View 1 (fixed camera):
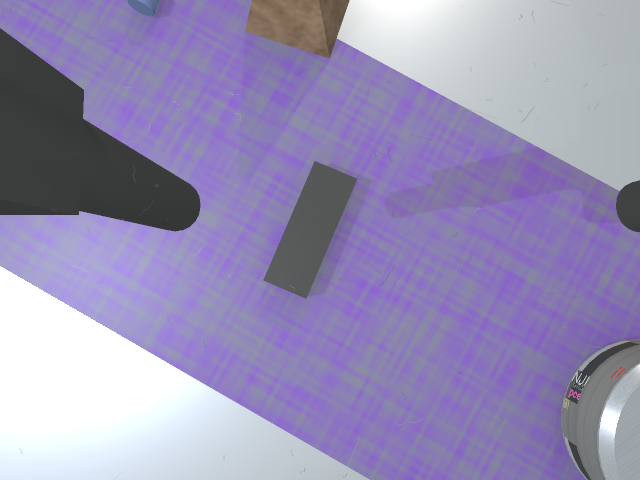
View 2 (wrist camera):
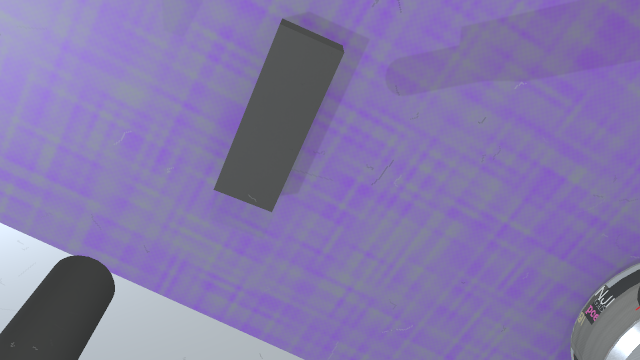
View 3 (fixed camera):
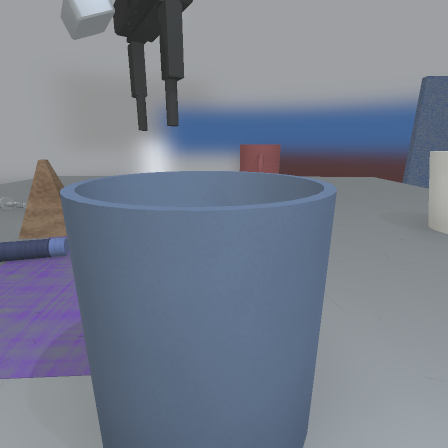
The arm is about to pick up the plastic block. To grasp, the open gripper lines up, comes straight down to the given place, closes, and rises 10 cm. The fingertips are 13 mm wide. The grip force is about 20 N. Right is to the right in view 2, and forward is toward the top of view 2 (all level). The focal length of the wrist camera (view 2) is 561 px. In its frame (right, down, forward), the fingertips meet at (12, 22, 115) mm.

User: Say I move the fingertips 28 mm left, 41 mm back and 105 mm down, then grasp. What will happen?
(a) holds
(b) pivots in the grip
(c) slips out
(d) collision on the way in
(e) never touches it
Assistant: e
